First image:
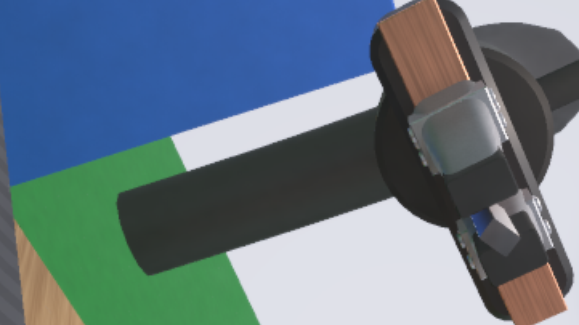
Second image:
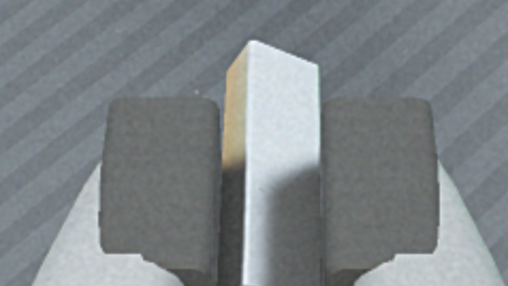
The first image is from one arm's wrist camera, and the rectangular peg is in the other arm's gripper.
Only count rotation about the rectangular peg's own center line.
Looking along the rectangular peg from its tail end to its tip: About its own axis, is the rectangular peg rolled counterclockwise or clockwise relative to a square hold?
Clockwise
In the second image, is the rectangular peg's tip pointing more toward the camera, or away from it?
Away
